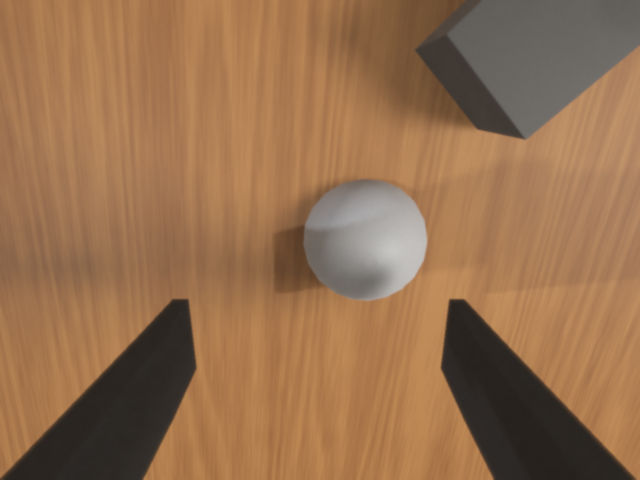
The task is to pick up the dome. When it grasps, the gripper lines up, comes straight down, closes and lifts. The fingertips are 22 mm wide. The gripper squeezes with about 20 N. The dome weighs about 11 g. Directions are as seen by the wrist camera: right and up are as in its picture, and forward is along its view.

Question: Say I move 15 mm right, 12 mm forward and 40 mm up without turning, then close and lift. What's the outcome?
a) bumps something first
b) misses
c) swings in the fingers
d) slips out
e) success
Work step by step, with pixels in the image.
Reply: Open fingertips: (256, 190) and (482, 191)
Their height above the table: 13 mm
Way in: clear.
The fingers overlap it by 6 mm from their tips.
They meet a corner or a slope.
That's too steep for friction to hold.
Answer: d
